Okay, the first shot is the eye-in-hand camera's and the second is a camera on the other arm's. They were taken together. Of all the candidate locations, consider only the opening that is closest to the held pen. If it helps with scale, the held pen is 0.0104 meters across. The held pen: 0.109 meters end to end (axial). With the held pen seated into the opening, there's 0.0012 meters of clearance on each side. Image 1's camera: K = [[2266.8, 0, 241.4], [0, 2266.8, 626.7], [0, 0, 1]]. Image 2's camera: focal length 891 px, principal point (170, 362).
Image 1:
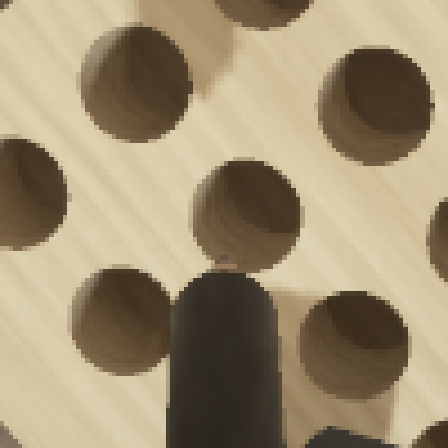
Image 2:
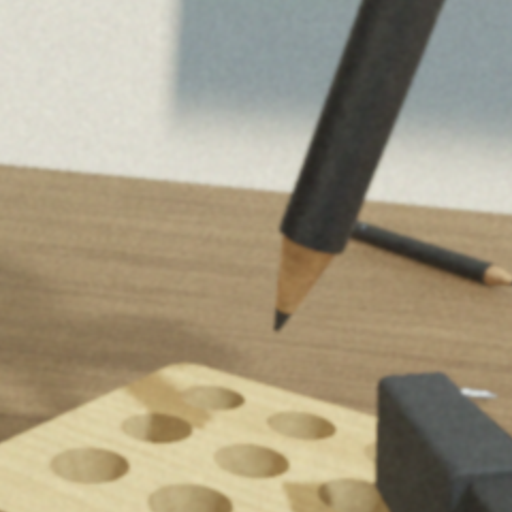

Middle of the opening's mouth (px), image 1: (245, 216)
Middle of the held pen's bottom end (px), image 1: (223, 261)
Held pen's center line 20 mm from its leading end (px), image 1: (224, 337)
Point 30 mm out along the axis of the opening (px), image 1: (198, 267)
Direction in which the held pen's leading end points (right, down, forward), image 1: [-0.01, -0.50, 0.86]
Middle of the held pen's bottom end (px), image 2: (276, 330)
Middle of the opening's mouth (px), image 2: (251, 460)
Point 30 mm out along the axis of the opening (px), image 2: (271, 286)
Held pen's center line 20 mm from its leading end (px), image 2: (321, 212)
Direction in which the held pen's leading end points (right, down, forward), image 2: [-0.28, 0.85, 0.45]
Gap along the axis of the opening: 23 mm
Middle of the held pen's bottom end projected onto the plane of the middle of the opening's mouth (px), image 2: (260, 461)
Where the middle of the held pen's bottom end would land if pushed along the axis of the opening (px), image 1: (257, 223)

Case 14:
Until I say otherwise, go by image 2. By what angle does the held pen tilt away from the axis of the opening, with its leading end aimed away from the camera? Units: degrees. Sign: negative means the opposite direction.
+6

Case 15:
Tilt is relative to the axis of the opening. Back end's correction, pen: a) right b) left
b

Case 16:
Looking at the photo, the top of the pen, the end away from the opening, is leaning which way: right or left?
right

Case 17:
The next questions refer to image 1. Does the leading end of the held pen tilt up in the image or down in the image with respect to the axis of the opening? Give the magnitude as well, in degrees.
10 deg up

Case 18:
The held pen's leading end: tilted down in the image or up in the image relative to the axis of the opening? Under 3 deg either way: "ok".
Up

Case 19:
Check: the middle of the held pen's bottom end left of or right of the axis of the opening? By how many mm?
1 mm right

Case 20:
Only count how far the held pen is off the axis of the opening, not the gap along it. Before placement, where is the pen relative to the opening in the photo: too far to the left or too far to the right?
It's too far to the right.
